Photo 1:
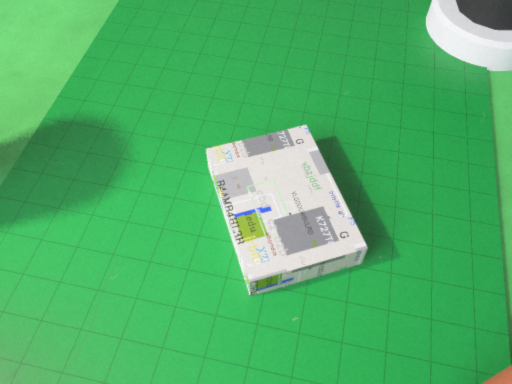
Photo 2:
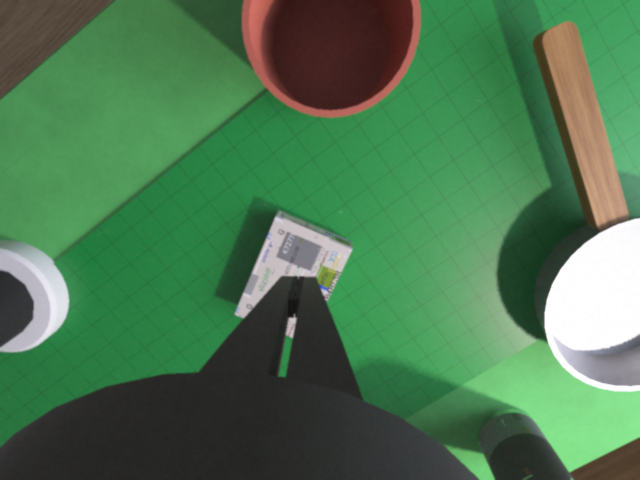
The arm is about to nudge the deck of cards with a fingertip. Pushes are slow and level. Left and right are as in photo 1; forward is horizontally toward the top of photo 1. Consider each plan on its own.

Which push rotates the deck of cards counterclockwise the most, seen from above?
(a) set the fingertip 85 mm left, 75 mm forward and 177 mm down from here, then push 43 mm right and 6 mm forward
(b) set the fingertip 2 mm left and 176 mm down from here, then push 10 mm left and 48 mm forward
(b)
